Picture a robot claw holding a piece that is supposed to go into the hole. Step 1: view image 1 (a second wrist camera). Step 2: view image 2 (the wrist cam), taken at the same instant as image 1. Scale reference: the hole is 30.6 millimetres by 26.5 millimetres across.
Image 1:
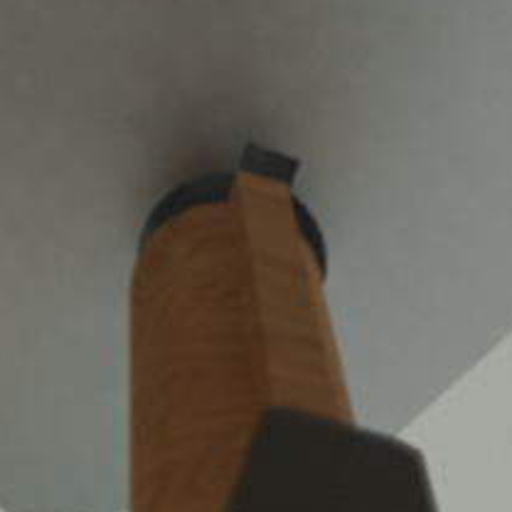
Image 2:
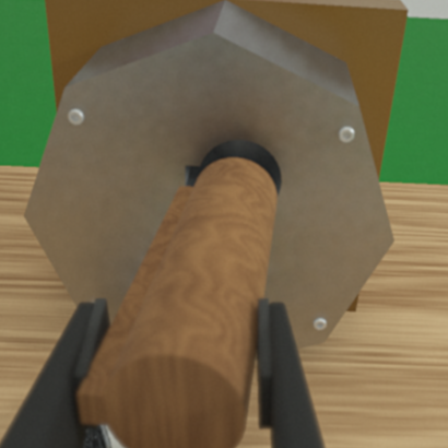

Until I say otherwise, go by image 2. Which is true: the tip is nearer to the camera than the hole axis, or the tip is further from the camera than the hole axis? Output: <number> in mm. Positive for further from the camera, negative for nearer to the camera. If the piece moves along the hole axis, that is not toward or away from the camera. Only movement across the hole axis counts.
0.9
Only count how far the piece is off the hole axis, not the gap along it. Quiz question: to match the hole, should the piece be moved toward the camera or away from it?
Toward it
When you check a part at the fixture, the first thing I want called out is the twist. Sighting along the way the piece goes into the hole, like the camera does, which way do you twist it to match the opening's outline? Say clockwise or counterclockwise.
clockwise
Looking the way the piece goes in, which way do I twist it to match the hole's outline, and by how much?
Clockwise, 3°
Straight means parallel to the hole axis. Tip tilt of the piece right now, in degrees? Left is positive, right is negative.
-3°
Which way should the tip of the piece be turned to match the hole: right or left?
Left
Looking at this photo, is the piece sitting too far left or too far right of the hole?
It's sitting too far left.
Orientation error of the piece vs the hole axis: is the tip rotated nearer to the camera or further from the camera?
Further
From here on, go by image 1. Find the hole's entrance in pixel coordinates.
[232, 262]
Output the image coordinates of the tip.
[226, 294]
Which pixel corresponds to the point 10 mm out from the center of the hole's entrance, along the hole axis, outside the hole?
[231, 295]
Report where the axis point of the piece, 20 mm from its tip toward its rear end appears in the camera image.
[235, 364]
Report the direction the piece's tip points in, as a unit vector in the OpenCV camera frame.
[-0.15, -0.57, 0.81]
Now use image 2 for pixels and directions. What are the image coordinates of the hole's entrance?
[239, 180]
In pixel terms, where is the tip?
[235, 198]
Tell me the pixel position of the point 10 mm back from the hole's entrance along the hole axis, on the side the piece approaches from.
[238, 193]
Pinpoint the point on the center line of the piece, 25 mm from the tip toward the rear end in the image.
[225, 232]
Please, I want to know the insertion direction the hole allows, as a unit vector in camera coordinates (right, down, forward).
[0.05, -0.56, 0.83]
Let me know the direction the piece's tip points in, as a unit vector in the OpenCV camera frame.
[0.09, -0.51, 0.86]
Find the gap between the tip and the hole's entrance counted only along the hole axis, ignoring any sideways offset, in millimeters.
11.8 mm
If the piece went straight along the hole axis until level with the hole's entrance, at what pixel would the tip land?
[237, 182]
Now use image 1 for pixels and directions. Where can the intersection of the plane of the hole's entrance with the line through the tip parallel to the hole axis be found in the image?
[228, 256]
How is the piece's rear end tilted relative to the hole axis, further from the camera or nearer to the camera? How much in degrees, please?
Nearer, 2 degrees
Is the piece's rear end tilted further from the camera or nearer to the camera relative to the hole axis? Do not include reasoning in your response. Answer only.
Nearer
